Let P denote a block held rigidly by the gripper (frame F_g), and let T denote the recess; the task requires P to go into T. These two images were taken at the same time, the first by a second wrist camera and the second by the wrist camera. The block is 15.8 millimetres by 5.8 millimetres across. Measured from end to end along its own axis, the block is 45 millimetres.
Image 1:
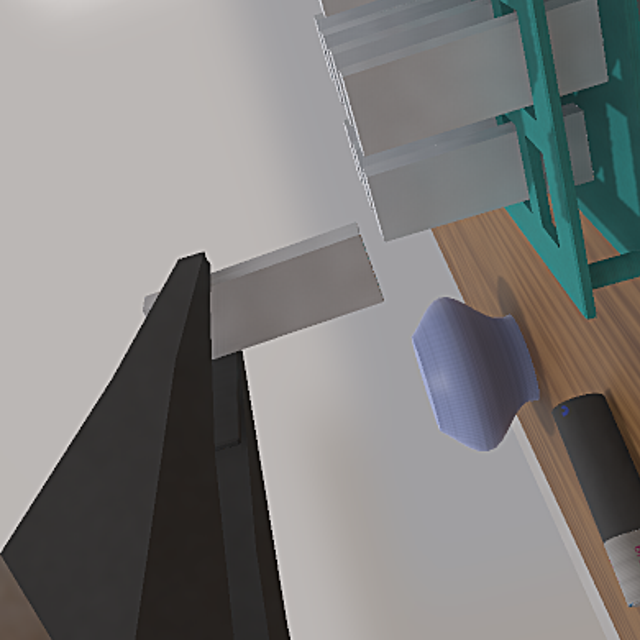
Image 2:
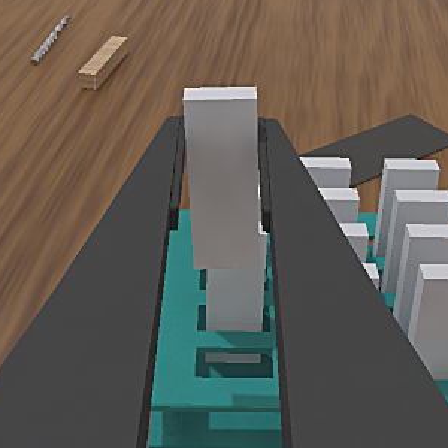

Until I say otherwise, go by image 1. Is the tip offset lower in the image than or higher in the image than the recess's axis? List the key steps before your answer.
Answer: Tip at [370, 261], recess at [542, 191]
Gap along the axis ≈ 35.6 mm
Pushed straight in, it lands at [549, 209]
Its miss has a component of 18.7 px down in the image
Scale that way ≈ 5.18 px/mm
Offset = 18.7 / 5.18 = 3.6 mm
Answer: lower
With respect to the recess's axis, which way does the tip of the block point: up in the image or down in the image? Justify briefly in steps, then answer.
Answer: Tip at [370, 261]
30 mm back along its center line: [229, 310]
If it were straight, that would be at [226, 304]
The difference has a component of 7.1 px down in the image
At about 4.95 px/mm, that's 7.1 / 4.95 = 1.4 mm
Its tail end leans asin(1.4 / 30) = 3° that way, so its tip points up in the image
Answer: up
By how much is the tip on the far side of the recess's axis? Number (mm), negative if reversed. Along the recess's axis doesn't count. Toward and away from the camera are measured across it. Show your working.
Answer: Image 1: tip at [370, 261], recess at [542, 191]
Image 2: tip at [227, 260], recess at [234, 362]
Let g be the gap along the axis, d the offset away from image 1's camera, and s the offset downward in image 1
s ≈ 3.6 mm
In image 1 it looks 34.5 mm out along the axis: 0.98 g + 0.21 d = 34.5
In image 2 it looks -2.6 mm across the axis (right is positive): -0.49 d - 0.87 s = -2.6
Solving: g = 35.4 mm, d = -1.1 mm
Answer: -1.1
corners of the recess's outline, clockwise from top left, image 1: [524, 134], [542, 152], [560, 248], [542, 226]
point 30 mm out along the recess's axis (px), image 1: [392, 236]
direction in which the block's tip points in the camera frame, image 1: [0.93, -0.33, -0.15]
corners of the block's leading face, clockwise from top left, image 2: [194, 254], [259, 252], [260, 267], [193, 269]
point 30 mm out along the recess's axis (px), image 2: [237, 272]
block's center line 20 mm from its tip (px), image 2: [224, 191]
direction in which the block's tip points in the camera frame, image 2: [0.02, 0.90, 0.44]
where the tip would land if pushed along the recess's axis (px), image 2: [223, 369]
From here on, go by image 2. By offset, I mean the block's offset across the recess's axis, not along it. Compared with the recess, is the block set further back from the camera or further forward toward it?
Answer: Further forward
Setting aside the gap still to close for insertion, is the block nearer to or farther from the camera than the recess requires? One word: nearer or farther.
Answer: nearer
